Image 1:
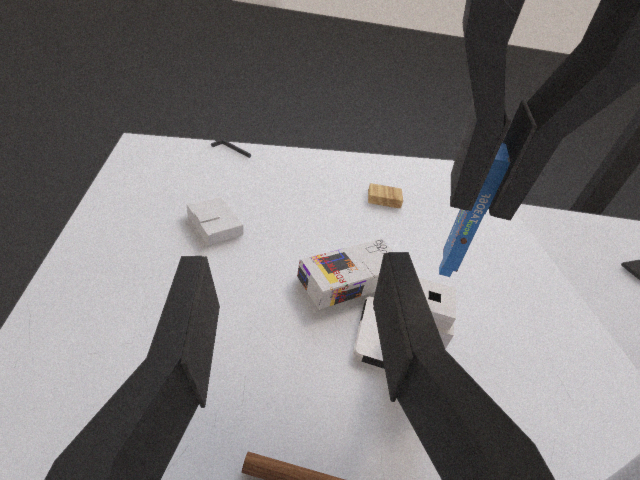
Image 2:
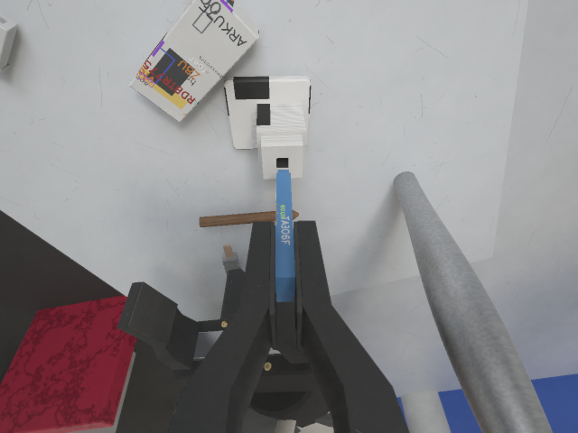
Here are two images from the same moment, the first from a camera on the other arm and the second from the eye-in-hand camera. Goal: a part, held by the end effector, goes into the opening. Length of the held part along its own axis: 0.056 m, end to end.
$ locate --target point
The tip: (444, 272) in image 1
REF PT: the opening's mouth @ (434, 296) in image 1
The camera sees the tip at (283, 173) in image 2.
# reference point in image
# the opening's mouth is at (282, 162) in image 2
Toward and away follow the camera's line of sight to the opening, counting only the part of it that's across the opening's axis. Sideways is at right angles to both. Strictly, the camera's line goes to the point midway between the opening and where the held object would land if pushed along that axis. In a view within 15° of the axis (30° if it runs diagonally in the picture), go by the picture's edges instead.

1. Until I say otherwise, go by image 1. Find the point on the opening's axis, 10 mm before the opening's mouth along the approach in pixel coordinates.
(442, 280)

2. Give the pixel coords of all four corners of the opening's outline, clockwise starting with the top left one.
(428, 290), (441, 294), (440, 302), (428, 299)

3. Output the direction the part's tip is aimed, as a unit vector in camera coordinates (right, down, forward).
[-0.10, 0.76, 0.64]

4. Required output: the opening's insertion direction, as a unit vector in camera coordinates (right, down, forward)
[-0.13, 0.75, 0.65]

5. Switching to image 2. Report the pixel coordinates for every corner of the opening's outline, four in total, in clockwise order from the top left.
(276, 158), (288, 157), (288, 167), (276, 167)

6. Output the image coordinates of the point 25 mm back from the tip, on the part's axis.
(284, 216)

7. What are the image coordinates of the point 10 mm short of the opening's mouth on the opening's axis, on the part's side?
(283, 177)

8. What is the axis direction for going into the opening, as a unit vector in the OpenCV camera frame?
[-0.07, -0.72, 0.69]

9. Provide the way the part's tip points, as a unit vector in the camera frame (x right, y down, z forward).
[-0.04, -0.72, 0.69]

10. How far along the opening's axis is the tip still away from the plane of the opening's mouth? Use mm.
12 mm

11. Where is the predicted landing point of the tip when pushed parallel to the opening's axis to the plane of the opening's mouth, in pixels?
(282, 157)

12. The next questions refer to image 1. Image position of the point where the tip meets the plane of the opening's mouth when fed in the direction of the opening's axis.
(434, 291)

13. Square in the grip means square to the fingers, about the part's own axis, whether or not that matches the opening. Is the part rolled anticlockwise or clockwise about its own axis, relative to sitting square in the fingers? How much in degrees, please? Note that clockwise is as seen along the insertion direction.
Hard to tell from this view: somewhere between 22° clockwise and 6° anticlockwise. A closer look or another angle would help.

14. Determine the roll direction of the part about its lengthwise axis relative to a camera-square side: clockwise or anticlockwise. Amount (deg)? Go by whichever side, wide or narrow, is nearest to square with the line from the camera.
Can't tell exactly from this view: somewhere between 9° clockwise and 24° anticlockwise. A closer look or another angle would help.

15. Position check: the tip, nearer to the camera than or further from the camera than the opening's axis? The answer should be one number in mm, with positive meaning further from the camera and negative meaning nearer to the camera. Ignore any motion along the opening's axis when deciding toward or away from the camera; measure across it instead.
3

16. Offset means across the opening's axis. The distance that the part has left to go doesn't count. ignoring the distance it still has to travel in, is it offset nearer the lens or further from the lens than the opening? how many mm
further from the lens, 3 mm

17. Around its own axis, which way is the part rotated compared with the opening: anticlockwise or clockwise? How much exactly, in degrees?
Unclear from this view: somewhere between 9° clockwise and 18° anticlockwise. I'd look again from closer, or from another side.

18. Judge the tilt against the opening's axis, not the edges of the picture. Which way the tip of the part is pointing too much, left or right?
It points too much to the right.

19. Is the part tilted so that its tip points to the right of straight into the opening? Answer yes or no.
yes
